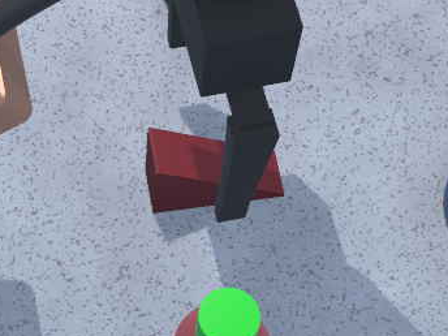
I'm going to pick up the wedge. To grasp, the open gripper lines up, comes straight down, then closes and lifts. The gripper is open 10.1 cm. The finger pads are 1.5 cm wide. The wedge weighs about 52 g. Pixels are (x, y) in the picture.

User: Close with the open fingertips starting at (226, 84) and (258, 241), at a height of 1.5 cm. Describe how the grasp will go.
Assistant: It's held firmly, and lifts cleanly.
